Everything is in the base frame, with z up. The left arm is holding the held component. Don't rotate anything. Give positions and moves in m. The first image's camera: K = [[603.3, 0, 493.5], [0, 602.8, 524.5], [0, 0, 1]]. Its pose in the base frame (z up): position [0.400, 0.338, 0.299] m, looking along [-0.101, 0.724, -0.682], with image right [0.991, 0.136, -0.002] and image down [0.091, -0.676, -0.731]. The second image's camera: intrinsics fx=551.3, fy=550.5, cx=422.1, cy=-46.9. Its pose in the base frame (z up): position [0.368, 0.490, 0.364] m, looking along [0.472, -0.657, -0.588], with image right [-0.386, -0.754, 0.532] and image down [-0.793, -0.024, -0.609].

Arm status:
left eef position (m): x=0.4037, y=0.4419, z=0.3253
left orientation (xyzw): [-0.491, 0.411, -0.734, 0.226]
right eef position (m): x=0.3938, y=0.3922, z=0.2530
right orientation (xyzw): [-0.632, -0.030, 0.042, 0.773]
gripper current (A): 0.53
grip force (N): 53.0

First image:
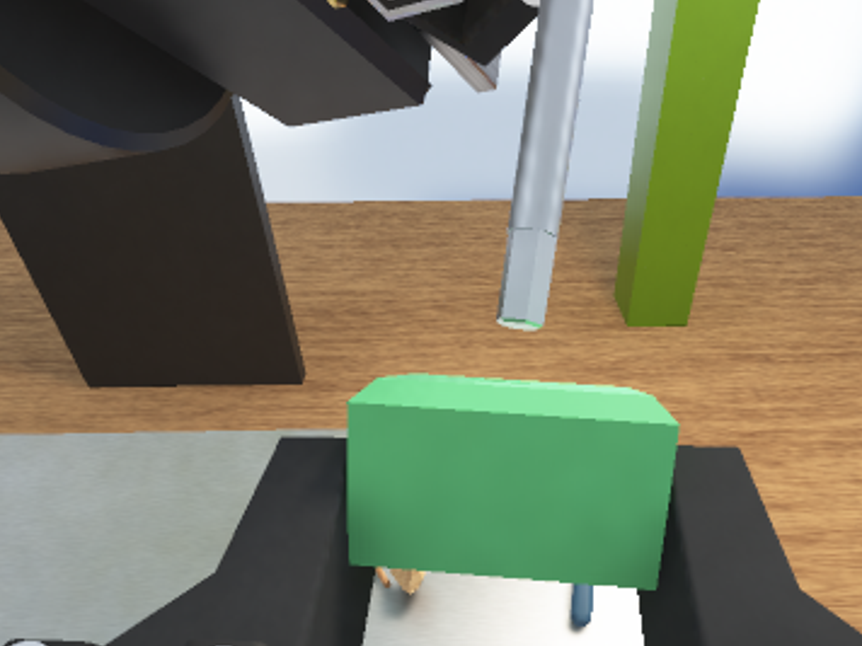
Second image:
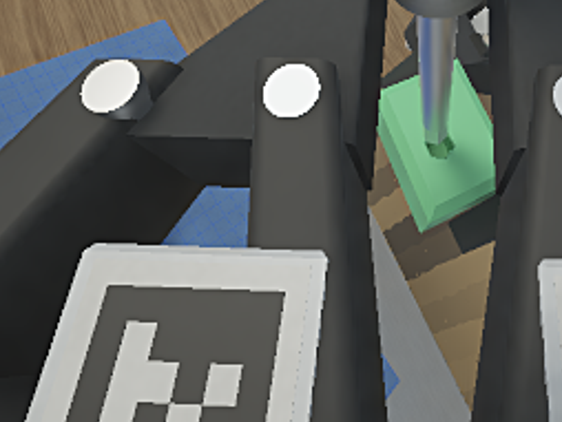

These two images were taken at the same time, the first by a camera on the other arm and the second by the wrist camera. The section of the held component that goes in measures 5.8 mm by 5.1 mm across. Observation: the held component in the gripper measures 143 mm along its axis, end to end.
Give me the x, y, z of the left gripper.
x=0.4037, y=0.4419, z=0.3253

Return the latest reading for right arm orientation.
[-0.632, -0.030, 0.042, 0.773]
